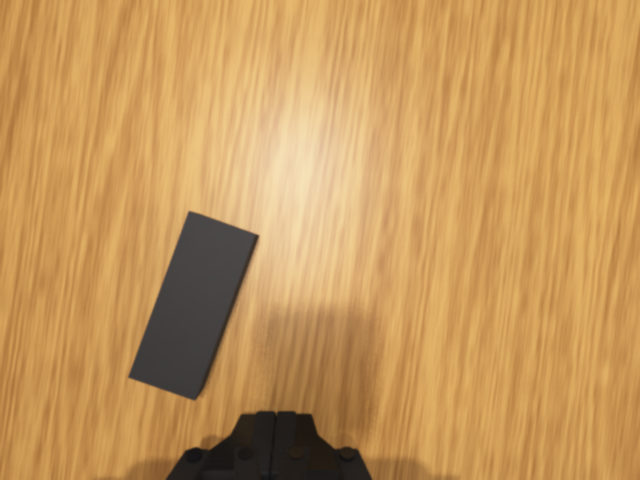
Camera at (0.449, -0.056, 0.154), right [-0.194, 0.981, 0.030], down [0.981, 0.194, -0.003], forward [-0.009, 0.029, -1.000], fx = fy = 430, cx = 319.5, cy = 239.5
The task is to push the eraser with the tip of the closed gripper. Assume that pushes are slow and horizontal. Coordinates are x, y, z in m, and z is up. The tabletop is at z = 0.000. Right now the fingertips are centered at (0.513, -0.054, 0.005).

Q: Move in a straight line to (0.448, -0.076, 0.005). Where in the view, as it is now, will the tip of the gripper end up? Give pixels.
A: (248, 227)

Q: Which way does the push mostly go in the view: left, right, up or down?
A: up

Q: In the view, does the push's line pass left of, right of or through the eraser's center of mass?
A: Right of it

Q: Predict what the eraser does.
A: It slides, and turns counterclockwise by about 15° (seen from above).
